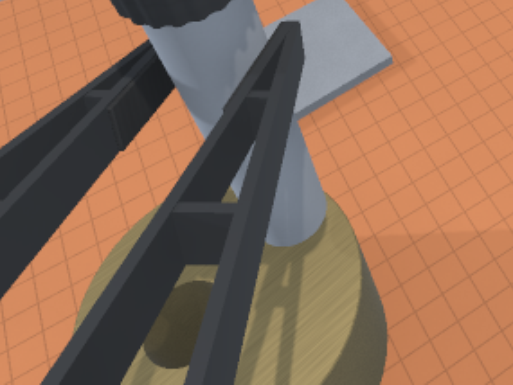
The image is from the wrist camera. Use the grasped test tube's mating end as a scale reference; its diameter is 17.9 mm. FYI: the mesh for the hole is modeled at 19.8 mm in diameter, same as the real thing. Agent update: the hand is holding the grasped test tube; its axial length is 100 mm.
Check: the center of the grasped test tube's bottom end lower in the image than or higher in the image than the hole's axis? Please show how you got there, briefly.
Tip at (291, 213), hole at (186, 322)
Gap along the axis ≈ 8.3 mm
Pushed straight in, it lands at (298, 227)
Its miss has a component of 97.9 px toward the top of the picture
Scale that way ≈ 4.22 px/mm
Offset = 97.9 / 4.22 = 23.2 mm
Answer: higher
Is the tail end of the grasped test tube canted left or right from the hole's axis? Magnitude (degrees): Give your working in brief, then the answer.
Tip at (291, 213)
50 mm back along its center line: (241, 103)
If it were straight, that would be at (233, 102)
The difference has a component of 7.5 px right
At about 4.89 px/mm, that's 7.5 / 4.89 = 1.5 mm
Its tail end leans asin(1.5 / 50) = 2° that way, so its tip points left
Answer: right, 2 deg
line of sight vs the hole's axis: 29 deg
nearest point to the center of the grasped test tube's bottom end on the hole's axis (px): (174, 310)
